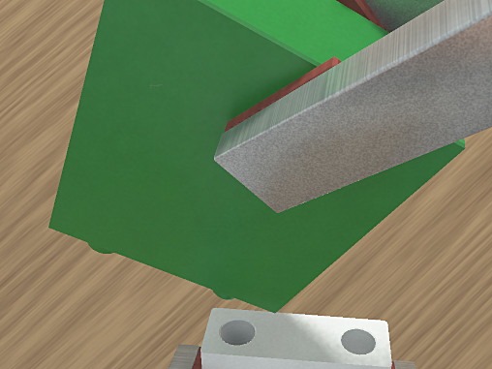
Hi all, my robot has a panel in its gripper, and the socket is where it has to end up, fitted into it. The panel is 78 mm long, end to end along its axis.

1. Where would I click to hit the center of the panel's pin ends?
(167, 262)

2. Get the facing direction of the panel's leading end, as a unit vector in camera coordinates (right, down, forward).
[-0.48, 0.48, 0.73]

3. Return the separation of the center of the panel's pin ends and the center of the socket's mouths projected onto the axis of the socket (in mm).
17.1 mm

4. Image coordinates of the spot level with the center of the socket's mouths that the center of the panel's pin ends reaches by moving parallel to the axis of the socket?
(172, 312)

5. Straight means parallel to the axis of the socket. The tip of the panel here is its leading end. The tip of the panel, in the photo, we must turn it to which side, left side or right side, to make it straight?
right

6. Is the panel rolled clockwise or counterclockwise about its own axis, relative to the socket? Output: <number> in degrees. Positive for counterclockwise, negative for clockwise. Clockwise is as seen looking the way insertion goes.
0

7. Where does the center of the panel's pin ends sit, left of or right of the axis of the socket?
Left

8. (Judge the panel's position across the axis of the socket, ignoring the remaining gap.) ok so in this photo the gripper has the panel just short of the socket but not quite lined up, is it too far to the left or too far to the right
too far to the left

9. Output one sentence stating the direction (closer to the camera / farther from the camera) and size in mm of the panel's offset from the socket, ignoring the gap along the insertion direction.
The panel is 10.7 mm farther from the camera.

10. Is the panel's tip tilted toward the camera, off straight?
No.
